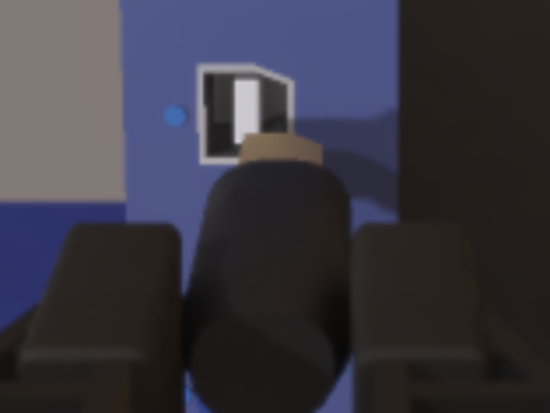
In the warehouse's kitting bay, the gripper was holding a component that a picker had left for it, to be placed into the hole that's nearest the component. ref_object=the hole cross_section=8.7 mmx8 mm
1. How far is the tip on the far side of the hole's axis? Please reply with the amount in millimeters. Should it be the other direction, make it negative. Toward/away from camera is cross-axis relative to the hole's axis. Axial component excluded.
4
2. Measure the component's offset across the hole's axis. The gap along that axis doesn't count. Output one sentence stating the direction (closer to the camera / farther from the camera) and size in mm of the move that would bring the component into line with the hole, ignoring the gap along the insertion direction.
Move it 4 mm closer to the camera.
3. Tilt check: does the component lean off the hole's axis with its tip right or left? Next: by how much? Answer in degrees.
0 degrees
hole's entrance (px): (246, 114)
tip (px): (283, 173)
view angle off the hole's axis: 17 degrees
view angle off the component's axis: 18 degrees
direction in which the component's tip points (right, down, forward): [0.00, -0.23, 0.97]
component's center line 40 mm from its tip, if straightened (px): (265, 347)
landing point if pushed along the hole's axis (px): (285, 156)
